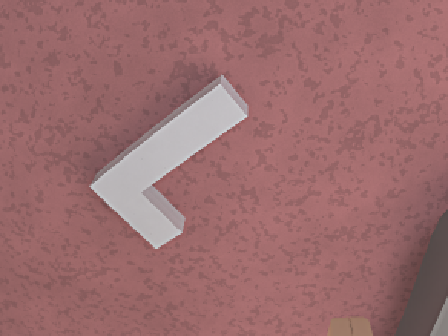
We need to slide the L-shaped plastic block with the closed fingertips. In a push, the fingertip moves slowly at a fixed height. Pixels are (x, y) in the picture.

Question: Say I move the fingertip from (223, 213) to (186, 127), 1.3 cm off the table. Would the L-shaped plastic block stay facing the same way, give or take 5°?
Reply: No.
